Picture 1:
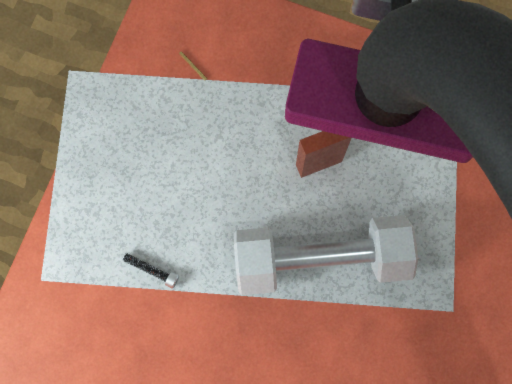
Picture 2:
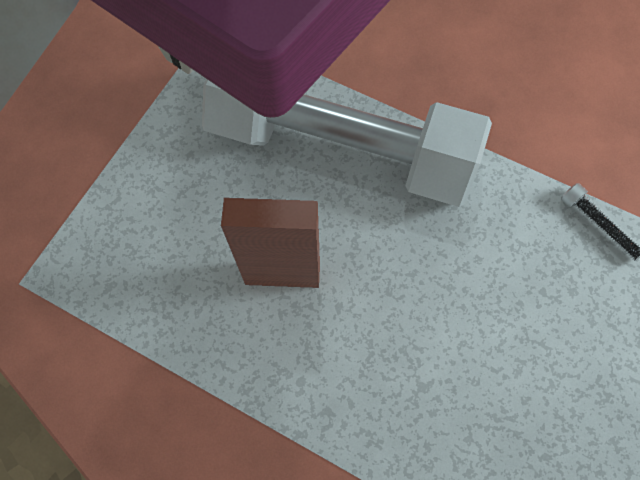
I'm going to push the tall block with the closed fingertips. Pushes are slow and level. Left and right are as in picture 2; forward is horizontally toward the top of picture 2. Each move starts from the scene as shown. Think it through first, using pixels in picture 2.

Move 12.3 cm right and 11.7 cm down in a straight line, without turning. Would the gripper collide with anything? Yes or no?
Path of the gripper's tip: (192, 52) to (457, 185)
Height above the table: 18.8 cm to 7.2 cm
Nothing is in the way.
Answer: No

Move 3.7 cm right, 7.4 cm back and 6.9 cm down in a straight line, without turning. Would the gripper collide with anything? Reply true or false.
Path of the gripper's tip: (192, 52) to (294, 290)
Height above the table: 18.8 cm to 11.9 cm
Nothing is in the way.
Answer: false
